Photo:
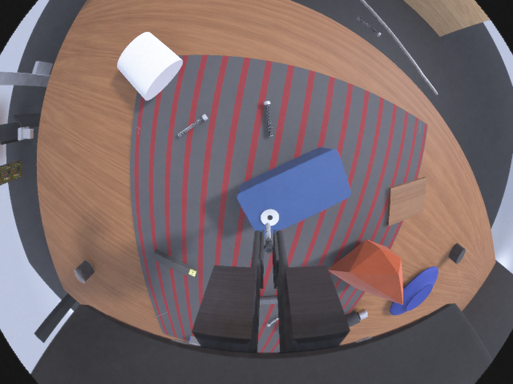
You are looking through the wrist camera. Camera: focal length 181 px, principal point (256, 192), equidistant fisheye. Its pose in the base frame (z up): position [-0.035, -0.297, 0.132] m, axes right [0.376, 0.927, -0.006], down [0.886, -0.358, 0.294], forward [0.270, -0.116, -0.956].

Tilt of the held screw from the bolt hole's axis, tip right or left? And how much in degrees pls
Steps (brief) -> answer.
Tip at (267, 224)
20 mm back along its center line: (268, 243)
If it were straight, that would be at (269, 242)
The difference has a component of 1.4 px left
At about 1.99 px/mm, that's 1.4 / 1.99 = 0.7 mm
Its tail end leans asin(0.7 / 20) = 2° that way, so its tip points right
Answer: right, 2°

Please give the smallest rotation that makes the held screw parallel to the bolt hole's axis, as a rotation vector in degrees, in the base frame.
[-2, -1, 0]

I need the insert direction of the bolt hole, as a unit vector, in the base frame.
[0.00, 0.00, -1.00]

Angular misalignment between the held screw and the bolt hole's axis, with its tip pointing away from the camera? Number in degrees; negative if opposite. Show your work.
If it were straight, the held screw would be seen about 28° from end-on
It's seen about 29° from end-on
Its tail end leans 29 - 28 = 1° away from the camera, so its tip points towards the camera
Answer: -1

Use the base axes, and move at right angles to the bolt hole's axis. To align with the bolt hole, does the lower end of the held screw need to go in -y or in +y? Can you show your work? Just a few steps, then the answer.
Move right ≈ 1.9 mm, along [0.24, 0.97, 0.00]
Move away from the camera ≈ 0.4 mm, along [0.97, -0.24, 0.00]
y: 1.9 × 0.97 + 0.4 × -0.24 = 1.7 mm
Answer: +y

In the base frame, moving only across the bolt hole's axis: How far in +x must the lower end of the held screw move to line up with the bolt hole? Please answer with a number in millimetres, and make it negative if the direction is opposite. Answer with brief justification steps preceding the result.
Move right ≈ 1.9 mm, along [0.24, 0.97, 0.00]
Move away from the camera ≈ 0.4 mm, along [0.97, -0.24, 0.00]
x: 1.9 × 0.24 + 0.4 × 0.97 = 0.8 mm
Answer: 0.8
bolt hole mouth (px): (269, 217)
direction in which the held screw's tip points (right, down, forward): [0.04, -0.33, 0.94]
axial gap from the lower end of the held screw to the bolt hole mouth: 9.6 mm
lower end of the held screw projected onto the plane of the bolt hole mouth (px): (267, 217)
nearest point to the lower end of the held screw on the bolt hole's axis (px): (270, 224)
